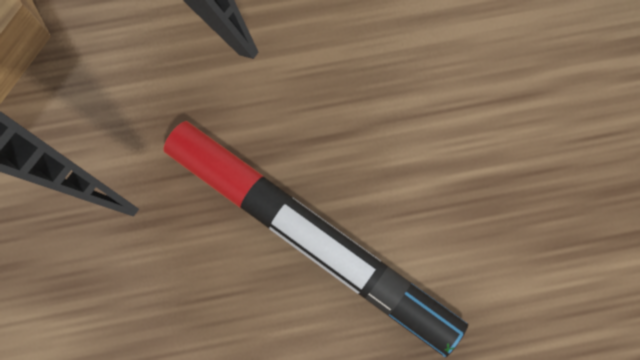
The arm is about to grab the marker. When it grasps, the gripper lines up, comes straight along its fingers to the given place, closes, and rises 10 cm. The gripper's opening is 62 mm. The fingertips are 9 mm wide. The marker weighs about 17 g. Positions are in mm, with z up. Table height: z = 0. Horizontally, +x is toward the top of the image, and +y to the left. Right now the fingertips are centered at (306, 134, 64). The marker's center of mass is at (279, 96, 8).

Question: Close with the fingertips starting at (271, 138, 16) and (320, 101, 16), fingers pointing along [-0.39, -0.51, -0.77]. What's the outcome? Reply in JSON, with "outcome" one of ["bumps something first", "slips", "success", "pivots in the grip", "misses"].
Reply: {"outcome": "slips"}
